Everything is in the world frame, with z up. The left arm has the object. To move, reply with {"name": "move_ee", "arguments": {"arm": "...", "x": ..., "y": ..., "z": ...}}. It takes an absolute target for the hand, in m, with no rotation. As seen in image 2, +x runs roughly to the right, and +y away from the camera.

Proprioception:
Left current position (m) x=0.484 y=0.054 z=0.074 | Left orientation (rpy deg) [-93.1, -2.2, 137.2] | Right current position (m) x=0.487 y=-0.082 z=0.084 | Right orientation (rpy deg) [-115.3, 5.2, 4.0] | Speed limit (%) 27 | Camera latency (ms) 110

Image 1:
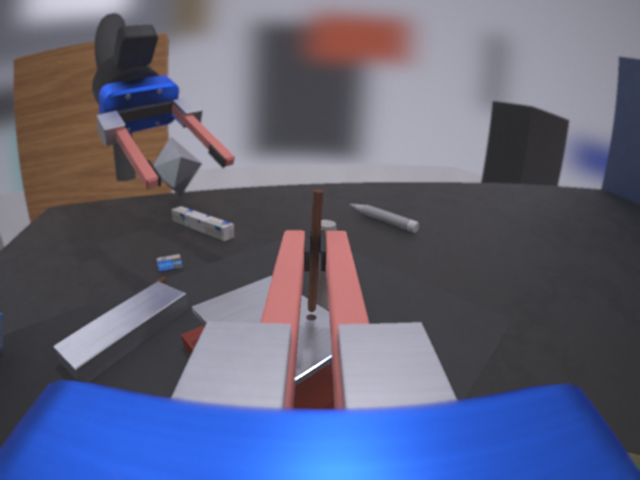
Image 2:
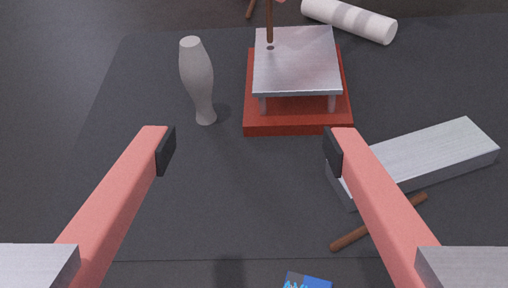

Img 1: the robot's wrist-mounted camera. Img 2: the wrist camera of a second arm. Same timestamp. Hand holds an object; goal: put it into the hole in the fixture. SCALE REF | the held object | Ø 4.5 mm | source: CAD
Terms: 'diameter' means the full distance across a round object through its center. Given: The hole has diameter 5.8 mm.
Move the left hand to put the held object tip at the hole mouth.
{"name": "move_ee", "arguments": {"arm": "left", "x": 0.484, "y": 0.054, "z": 0.070}}
